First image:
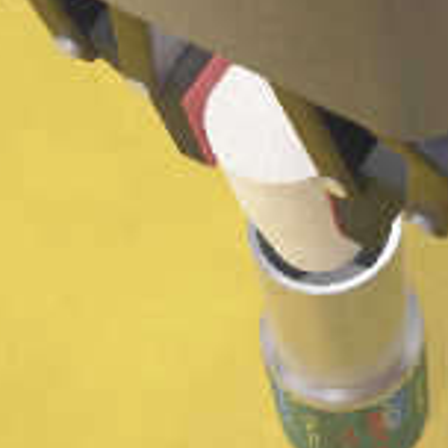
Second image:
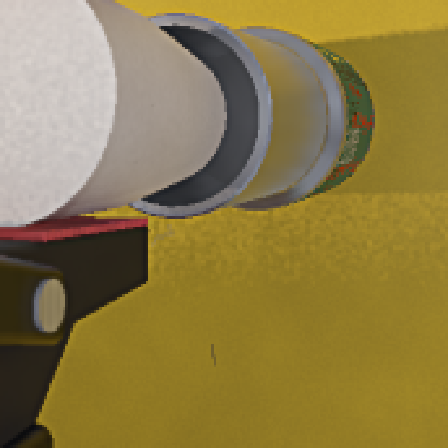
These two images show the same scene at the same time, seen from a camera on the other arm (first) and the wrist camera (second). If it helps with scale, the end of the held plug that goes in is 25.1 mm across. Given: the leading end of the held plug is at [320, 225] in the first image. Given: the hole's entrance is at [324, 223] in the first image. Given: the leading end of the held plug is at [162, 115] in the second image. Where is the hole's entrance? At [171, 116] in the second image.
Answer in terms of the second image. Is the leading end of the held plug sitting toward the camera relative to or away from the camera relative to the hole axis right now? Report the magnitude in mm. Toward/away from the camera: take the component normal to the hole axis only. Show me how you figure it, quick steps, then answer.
The second image: tip at [162, 115], hole at [171, 116]
The first image: tip at [320, 225], hole at [324, 223]
Let g be the gap along the axis, d the offset away from the second image's camera, and s the offset downward in the second image
s ≈ 0.0 mm
In the second image it looks 1.3 mm out along the axis: 0.33 g + 0.95 d = 1.3
In the first image it looks -0.3 mm out along the axis: 0.47 g - 0.64 d - 0.61 s = -0.3
Solving: g = 0.8 mm, d = 1.1 mm
Answer: 1.1 mm away
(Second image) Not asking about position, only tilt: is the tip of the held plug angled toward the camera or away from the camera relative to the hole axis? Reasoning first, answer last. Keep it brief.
If it were straight, the held plug would be seen about 20° from end-on
It's seen about 23° from end-on
Its back end leans 23 - 20 = 3° away from the camera, so its tip points toward the camera
Answer: Toward
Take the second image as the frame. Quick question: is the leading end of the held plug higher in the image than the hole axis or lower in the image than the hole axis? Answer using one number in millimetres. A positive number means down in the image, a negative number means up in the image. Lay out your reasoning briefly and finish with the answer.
Tip at [162, 115], hole at [171, 116]
Gap along the axis ≈ 0.8 mm
Pushed straight in, it lands at [164, 115]
Its miss has a component of 0.2 px up in the image
Scale that way ≈ 7.01 px/mm
Offset = 0.2 / 7.01 = 0.0 mm
Answer: 0.0
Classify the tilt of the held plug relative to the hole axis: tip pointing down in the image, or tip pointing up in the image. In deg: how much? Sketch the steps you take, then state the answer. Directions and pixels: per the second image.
Tip at [162, 115]
30 mm back along its center line: [59, 102]
If it were straight, that would be at [72, 112]
The difference has a component of 9.4 px up in the image
At about 8.94 px/mm, that's 9.4 / 8.94 = 1.1 mm
Its back end leans asin(1.1 / 30) = 2° that way, so its tip points down in the image
Answer: 2° down
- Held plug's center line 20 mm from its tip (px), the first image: [305, 176]
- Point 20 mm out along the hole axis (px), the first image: [315, 171]
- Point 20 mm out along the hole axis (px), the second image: [118, 114]
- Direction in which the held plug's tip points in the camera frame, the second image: [0.32, 0.00, 0.95]
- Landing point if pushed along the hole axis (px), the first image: [320, 227]
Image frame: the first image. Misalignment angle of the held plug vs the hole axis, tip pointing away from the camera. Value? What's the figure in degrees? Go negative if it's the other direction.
+1
